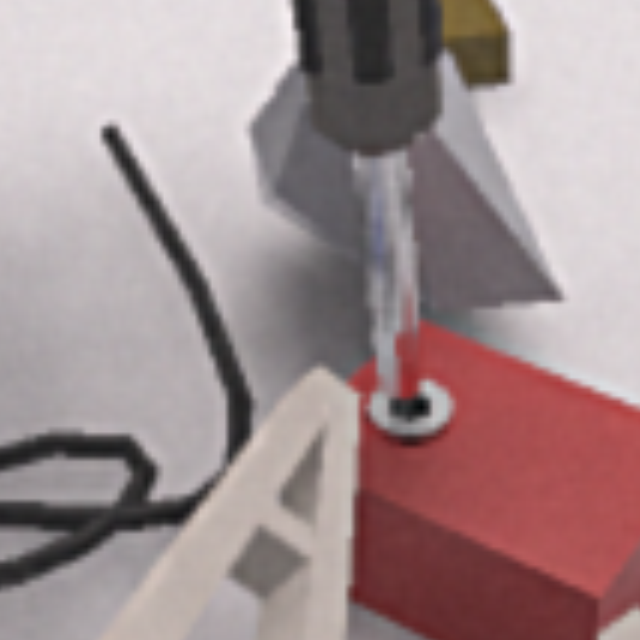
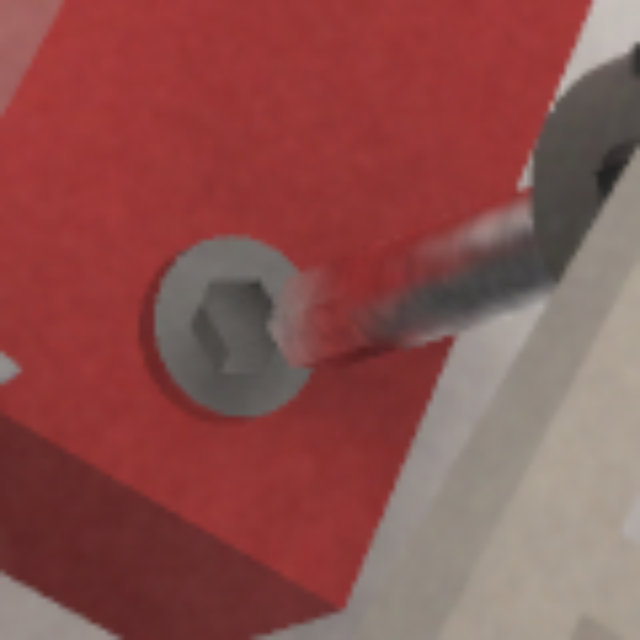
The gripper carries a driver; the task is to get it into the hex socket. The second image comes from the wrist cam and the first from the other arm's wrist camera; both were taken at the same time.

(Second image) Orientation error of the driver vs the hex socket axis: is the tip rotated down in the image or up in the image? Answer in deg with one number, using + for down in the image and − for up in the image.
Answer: -3
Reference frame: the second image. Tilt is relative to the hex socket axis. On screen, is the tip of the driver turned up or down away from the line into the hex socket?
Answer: up
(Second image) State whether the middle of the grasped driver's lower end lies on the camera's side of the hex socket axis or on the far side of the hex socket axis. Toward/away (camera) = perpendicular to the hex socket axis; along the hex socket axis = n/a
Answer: far side
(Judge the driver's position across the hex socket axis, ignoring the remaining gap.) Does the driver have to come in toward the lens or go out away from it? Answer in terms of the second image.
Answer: in
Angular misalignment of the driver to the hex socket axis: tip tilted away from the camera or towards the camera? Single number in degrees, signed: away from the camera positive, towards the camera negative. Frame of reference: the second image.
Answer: 4
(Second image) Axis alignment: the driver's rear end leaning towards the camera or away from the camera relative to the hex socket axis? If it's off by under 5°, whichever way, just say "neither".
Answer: neither
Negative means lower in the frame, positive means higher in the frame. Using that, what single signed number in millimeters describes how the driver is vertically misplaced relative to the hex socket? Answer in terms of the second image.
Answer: -1.6 mm
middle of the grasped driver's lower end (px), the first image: [401, 387]
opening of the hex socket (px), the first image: [410, 406]
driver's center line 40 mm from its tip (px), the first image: [373, 79]
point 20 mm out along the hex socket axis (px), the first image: [409, 274]
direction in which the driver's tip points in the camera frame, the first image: [0.08, 0.77, 0.63]
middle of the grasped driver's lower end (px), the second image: [310, 323]
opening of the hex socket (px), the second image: [238, 325]
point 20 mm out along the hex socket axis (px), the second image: [420, 240]
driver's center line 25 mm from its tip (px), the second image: [538, 246]
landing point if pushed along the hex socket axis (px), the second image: [270, 341]
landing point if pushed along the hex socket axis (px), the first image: [402, 416]
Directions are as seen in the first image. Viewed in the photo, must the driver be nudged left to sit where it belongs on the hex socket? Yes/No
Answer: No
